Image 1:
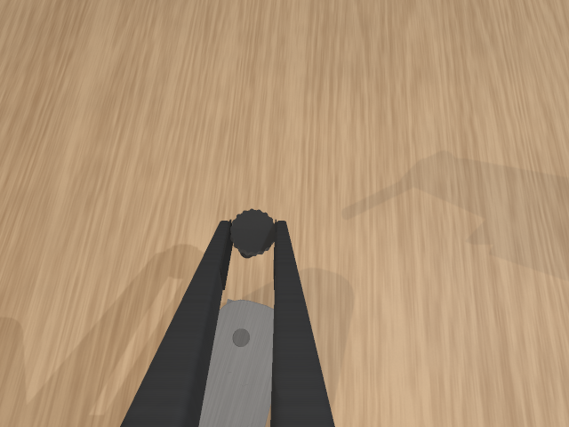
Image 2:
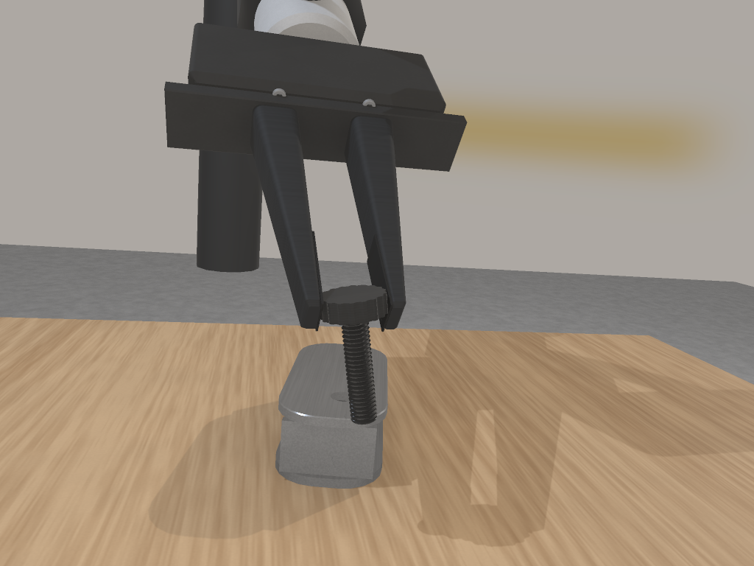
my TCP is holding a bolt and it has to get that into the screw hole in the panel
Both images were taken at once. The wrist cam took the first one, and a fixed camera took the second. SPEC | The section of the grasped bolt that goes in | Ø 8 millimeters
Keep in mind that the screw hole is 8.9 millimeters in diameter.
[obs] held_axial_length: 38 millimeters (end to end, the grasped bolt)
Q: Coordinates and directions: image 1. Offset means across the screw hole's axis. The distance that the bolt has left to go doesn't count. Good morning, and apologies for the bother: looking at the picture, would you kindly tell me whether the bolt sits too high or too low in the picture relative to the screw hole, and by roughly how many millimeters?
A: Too high, by 42.0 mm

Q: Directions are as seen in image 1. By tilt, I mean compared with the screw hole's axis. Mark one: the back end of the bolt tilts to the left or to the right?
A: right

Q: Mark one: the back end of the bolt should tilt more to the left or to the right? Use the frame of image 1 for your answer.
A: left

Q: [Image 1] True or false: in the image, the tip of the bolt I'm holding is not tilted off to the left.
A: False

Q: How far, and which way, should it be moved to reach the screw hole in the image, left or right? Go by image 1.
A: 2.7 mm left

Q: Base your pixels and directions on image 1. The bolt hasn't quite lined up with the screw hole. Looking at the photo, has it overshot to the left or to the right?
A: It has overshot to the right.

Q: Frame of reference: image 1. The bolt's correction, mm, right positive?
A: -2.7 mm
